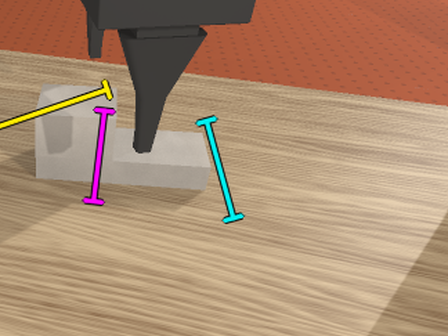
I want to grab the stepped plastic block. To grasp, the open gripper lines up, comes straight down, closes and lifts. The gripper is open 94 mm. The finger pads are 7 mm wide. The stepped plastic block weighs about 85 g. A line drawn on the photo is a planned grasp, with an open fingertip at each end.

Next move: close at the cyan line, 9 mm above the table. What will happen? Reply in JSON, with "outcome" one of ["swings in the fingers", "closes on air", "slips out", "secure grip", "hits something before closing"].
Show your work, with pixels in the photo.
Open fingertips: [233, 218] and [206, 121]
Way in: clear.
Between the pads: nothing. They close 4 mm to the side of it.
Answer: {"outcome": "closes on air"}
